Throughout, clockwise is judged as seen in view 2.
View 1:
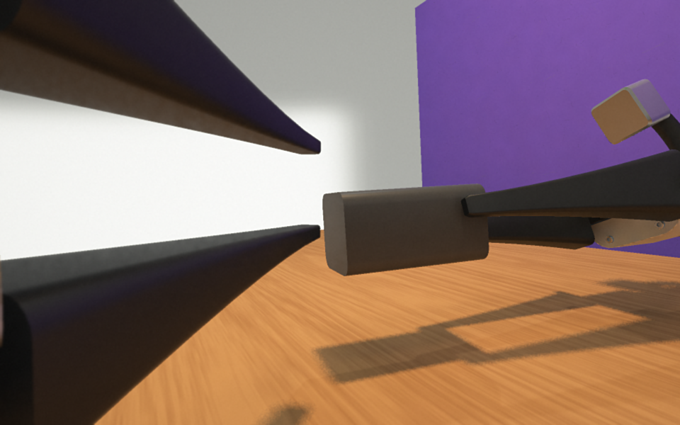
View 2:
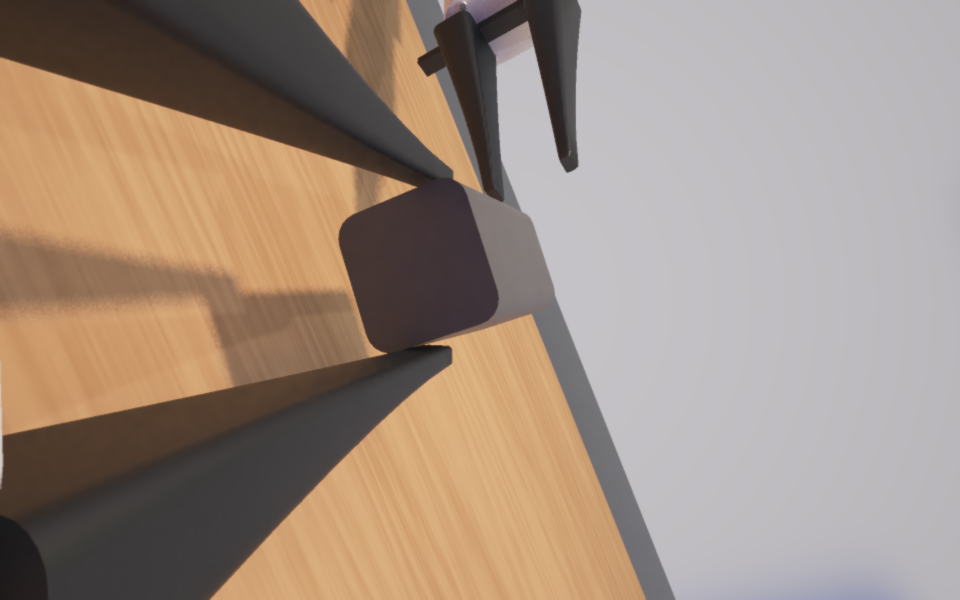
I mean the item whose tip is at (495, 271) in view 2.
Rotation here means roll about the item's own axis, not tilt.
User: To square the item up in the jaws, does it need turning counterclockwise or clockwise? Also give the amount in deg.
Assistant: Clockwise, 19 degrees
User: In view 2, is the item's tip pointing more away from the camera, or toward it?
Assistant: Away
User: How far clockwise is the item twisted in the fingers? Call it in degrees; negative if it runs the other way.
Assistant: -19
